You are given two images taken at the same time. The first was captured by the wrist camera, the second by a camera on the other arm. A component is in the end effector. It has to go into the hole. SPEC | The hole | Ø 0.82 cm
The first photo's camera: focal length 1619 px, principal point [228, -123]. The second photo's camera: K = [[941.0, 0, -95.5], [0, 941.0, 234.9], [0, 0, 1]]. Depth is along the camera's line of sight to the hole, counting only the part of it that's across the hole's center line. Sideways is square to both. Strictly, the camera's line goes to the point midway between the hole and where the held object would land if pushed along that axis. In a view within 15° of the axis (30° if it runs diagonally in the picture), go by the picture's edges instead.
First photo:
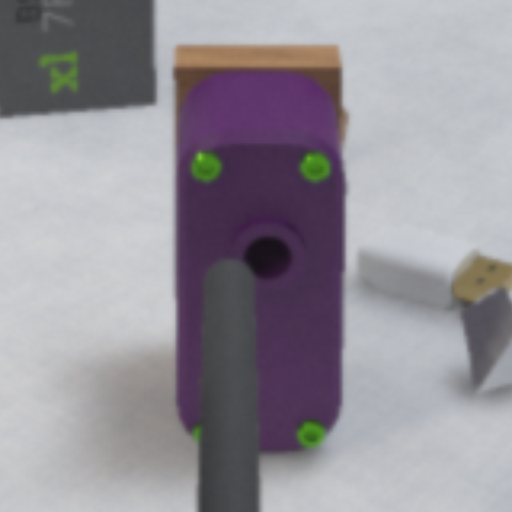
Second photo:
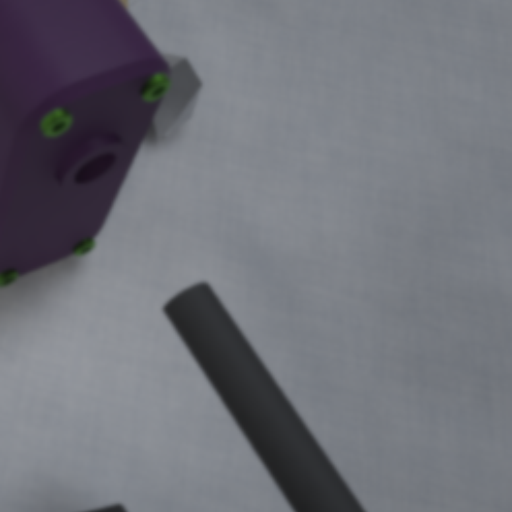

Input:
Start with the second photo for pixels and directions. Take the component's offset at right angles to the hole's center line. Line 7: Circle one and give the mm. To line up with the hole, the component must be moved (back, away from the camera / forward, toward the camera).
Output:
Back, away from the camera, 14 mm
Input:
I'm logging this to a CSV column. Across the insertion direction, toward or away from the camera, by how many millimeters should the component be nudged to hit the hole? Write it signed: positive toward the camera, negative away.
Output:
-14
